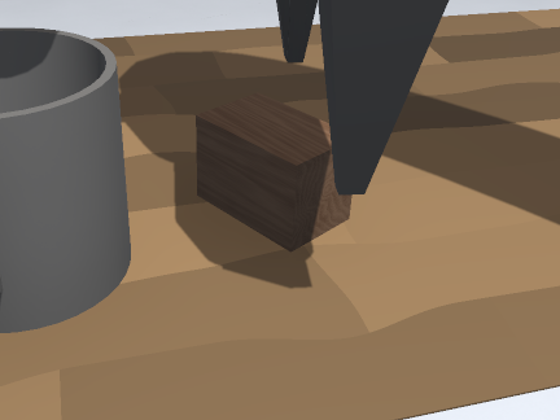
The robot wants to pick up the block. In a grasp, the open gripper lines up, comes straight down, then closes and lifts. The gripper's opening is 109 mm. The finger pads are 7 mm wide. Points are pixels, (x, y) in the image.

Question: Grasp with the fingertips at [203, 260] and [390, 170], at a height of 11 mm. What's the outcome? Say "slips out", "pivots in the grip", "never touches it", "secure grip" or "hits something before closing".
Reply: secure grip
